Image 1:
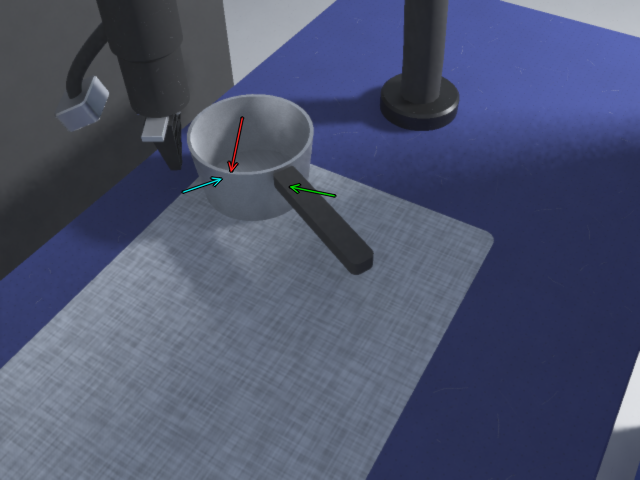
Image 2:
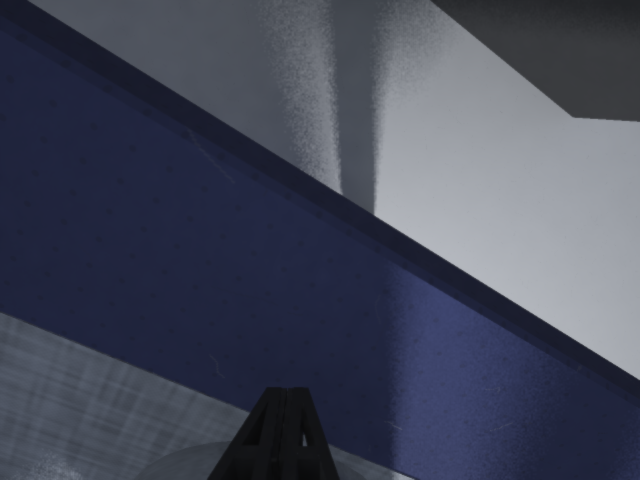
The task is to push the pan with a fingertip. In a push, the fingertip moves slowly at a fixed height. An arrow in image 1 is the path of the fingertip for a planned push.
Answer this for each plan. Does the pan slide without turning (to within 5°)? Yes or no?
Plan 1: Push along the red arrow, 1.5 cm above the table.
No
